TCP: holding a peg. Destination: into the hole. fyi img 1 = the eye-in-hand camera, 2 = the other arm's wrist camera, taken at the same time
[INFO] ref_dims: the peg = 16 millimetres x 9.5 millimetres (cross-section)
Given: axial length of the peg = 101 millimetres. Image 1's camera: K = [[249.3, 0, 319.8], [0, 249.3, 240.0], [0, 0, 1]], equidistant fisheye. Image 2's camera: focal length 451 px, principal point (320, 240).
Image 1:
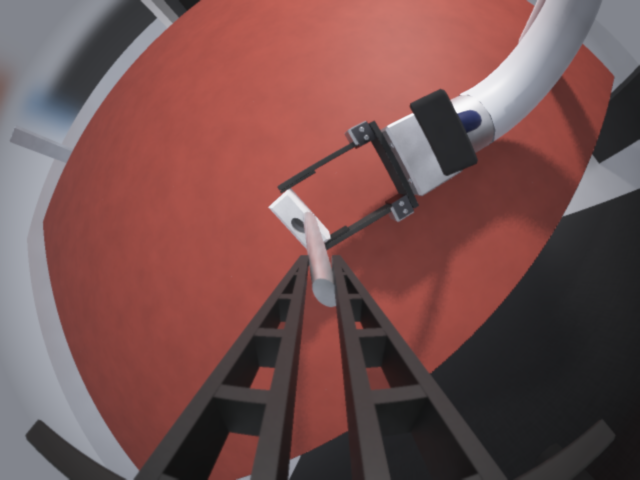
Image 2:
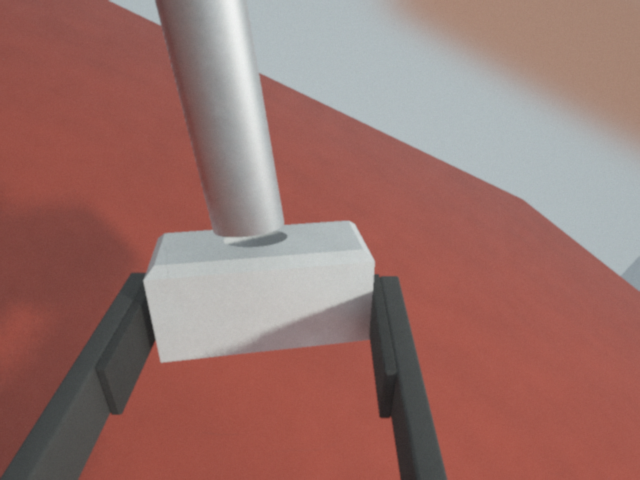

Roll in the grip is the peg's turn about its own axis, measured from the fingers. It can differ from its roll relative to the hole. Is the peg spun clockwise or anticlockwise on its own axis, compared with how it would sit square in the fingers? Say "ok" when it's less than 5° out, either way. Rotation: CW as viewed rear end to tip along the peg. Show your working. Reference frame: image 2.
Across its tip, its midline runs from (214, 230) to (283, 223)
Square in the fingers, that would run from (222, 222) to (277, 232)
So it's rolled about 31° anticlockwise
Final answer: anticlockwise

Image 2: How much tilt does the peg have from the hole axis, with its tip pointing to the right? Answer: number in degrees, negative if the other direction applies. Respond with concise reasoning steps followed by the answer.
Tip at (248, 227)
30 mm back along its center line: (219, 88)
If it were straight, that would be at (237, 87)
The difference has a component of 18.0 px to the left
At about 5.26 px/mm, that's 18.0 / 5.26 = 3.4 mm
Its rear end leans asin(3.4 / 30) = 7° that way, so its tip points to the right
Final answer: 7

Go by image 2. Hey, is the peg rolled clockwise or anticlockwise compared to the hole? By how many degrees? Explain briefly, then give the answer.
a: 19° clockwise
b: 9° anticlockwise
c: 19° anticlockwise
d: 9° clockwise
Across its tip, its midline runs from (214, 230) to (283, 223)
Matched to the hole, that would run from (213, 233) to (283, 221)
So it's rolled about 9° clockwise
Final answer: d

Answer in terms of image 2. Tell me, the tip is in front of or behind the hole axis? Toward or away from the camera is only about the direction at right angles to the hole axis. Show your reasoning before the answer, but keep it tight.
Image 2: tip at (248, 227), hole at (255, 238)
Image 1: tip at (310, 220), hole at (298, 225)
Let g be the gap along the axis, d the offset away from image 2's camera, and s the offset to the right in image 2
s ≈ -1.5 mm
In image 2 it looks 2.6 mm out along the axis: 0.89 g + 0.45 d = 2.6
In image 1 it looks -6.1 mm out along the axis: 0.24 g + 0.79 d - 0.57 s = -6.1
Solving: g = 8.7 mm, d = -11.5 mm
Final answer: in front

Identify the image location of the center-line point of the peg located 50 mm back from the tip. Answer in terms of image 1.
(315, 245)

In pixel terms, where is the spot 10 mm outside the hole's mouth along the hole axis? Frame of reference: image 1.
(298, 228)

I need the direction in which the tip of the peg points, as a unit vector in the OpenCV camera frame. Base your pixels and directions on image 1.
[-0.10, -0.37, 0.92]

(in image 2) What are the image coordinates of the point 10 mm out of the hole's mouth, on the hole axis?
(253, 201)

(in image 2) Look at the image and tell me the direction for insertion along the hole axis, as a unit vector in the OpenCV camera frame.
[0.00, 0.89, 0.46]

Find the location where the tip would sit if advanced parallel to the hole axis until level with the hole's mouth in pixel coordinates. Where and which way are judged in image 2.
(251, 260)

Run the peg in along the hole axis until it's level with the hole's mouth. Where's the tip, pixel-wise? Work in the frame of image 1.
(310, 218)

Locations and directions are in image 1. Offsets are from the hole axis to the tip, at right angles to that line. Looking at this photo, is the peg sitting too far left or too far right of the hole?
It's sitting too far right.

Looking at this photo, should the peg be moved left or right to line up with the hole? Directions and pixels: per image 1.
It should be moved left.
